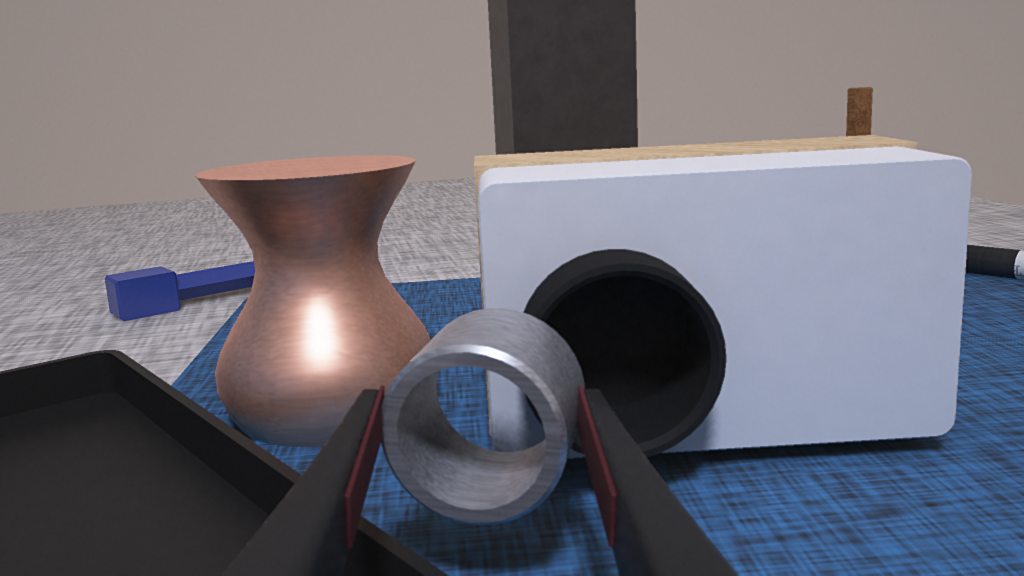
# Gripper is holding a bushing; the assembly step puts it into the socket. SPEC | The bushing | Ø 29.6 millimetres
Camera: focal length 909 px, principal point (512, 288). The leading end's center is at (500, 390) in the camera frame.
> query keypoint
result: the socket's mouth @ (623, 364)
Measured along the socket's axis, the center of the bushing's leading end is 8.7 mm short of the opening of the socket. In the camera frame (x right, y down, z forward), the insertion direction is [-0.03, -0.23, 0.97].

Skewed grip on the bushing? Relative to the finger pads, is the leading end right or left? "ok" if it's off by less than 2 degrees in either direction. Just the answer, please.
Right
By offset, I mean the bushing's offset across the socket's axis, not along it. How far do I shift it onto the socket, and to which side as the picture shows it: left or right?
22.4 mm to the right
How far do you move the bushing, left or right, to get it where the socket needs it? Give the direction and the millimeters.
22.4 mm right
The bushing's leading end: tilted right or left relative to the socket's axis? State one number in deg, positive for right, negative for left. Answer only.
+13
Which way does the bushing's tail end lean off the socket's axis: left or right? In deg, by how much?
13 degrees left
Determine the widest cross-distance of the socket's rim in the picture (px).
180
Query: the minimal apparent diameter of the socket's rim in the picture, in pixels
168
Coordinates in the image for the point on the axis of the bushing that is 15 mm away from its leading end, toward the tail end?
(480, 422)
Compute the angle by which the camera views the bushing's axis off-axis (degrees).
24
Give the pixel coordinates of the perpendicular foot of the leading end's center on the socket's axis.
(631, 380)
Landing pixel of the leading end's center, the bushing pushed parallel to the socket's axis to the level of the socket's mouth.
(499, 373)
